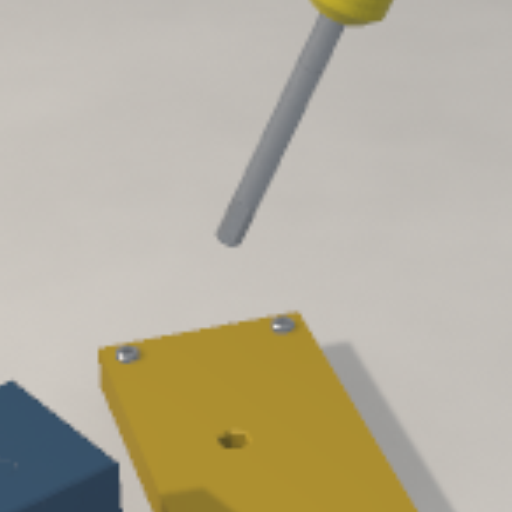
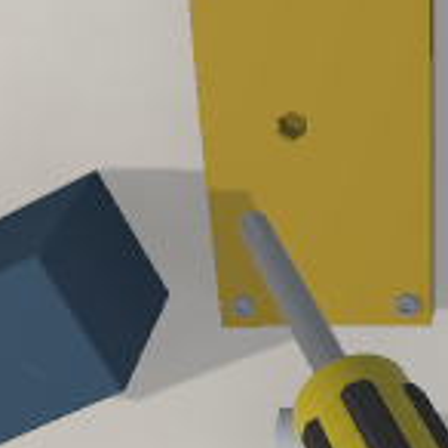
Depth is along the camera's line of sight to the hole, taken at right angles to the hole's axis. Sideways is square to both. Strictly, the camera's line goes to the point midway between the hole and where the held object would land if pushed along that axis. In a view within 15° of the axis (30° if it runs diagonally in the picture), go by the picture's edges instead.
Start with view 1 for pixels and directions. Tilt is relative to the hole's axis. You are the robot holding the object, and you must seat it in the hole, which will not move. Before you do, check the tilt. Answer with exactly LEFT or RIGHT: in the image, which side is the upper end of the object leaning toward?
RIGHT
